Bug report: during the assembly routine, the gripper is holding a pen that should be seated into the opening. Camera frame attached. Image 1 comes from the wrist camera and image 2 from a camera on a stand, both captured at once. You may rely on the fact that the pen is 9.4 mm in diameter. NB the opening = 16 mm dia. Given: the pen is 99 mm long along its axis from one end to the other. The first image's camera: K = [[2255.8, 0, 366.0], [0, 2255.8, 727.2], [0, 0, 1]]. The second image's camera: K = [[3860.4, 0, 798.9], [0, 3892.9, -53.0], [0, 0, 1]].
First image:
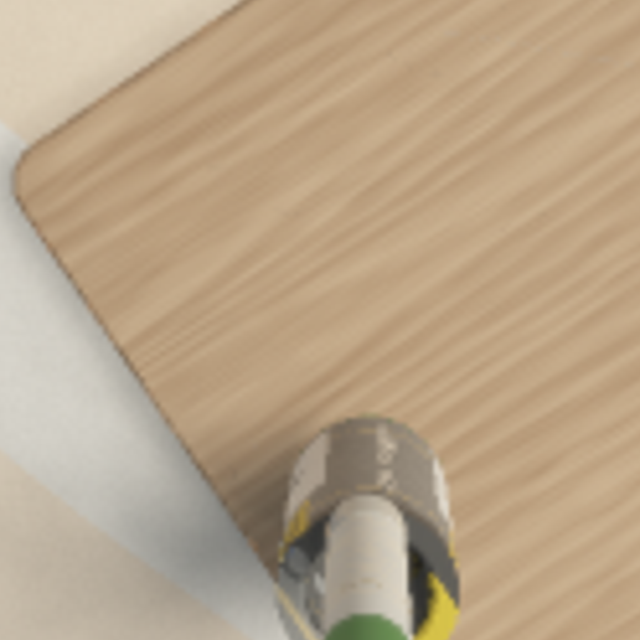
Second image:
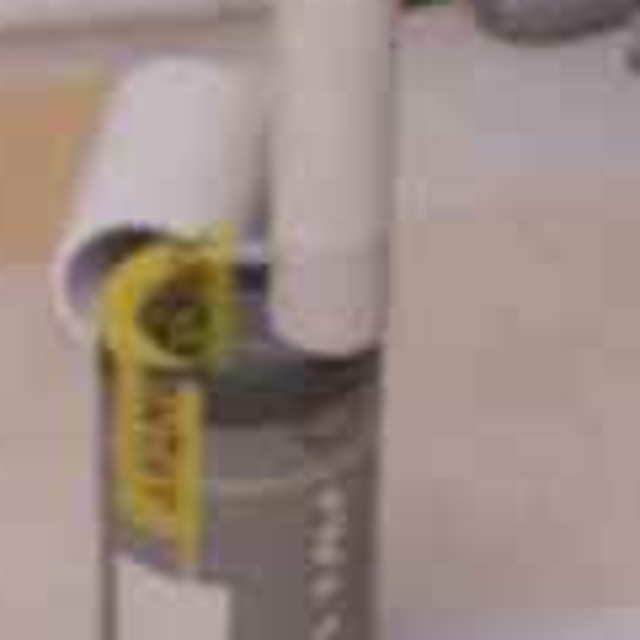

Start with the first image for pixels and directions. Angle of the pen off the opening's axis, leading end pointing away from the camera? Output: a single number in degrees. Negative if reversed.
0
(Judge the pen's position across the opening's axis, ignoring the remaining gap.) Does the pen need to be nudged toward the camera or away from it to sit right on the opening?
Away from it
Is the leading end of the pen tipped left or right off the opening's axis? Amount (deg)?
0°
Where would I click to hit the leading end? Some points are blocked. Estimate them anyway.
(366, 530)
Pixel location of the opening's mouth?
(368, 595)
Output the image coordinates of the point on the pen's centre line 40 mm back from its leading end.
(366, 624)
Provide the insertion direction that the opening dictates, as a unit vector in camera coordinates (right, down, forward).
[0.00, -0.33, 0.94]
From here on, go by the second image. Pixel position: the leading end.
(330, 328)
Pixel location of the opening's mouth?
(241, 307)
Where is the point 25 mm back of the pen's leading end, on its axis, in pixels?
(336, 49)
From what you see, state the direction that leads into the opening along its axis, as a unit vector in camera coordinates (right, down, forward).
[-0.08, 0.88, 0.47]
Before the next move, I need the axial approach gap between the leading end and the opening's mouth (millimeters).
1.6 mm
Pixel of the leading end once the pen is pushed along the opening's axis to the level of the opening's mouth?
(329, 346)
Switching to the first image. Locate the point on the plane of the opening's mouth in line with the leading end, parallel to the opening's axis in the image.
(366, 526)
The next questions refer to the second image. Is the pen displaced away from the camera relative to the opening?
No
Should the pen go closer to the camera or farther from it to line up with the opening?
Farther
